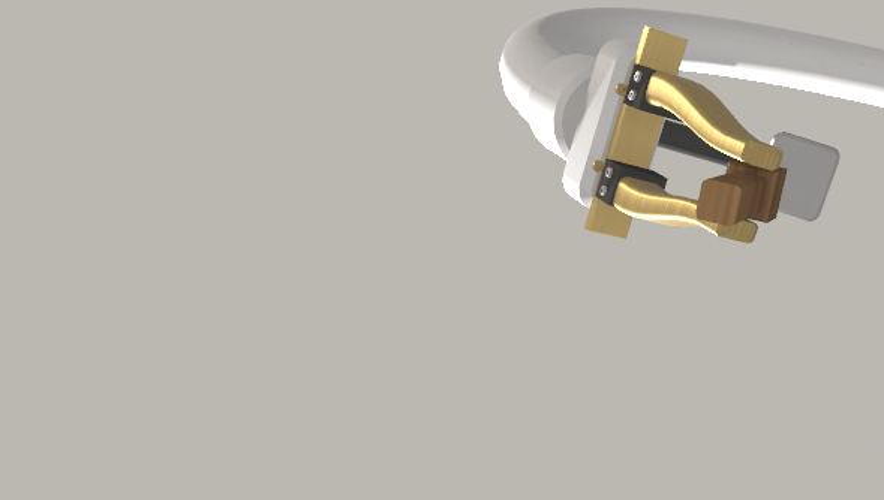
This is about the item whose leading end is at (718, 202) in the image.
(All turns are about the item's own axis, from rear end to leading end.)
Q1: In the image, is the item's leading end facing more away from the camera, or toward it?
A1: toward

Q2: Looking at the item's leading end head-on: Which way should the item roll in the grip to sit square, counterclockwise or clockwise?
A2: clockwise

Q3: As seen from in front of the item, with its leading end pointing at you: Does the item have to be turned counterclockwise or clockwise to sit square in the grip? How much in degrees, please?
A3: 6° clockwise
